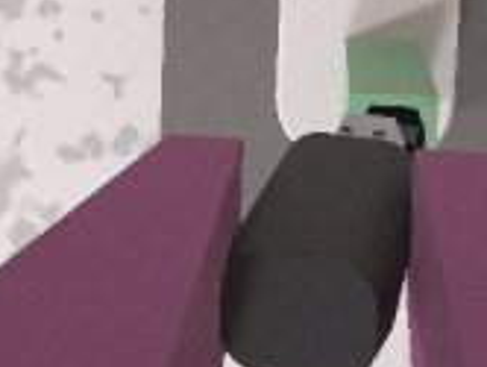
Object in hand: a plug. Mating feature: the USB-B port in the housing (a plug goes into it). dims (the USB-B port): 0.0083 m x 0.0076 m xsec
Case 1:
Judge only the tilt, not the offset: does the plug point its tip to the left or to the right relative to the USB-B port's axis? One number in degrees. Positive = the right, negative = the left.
11
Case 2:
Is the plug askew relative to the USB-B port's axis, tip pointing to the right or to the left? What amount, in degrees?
right, 11°
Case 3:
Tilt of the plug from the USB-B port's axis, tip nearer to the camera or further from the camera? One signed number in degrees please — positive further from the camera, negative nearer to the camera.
3
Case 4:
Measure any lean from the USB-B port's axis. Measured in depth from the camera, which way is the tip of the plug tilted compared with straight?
Away from the camera
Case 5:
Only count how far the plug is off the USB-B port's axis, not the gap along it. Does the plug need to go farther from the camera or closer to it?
Farther from the camera, by 3.0 mm.
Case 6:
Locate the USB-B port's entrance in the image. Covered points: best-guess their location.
[391, 135]
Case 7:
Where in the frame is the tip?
[369, 145]
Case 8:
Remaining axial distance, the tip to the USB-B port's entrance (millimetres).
9.8 mm
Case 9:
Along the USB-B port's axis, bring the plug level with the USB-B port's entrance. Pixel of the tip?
[365, 115]
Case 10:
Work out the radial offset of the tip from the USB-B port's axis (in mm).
4.1 mm
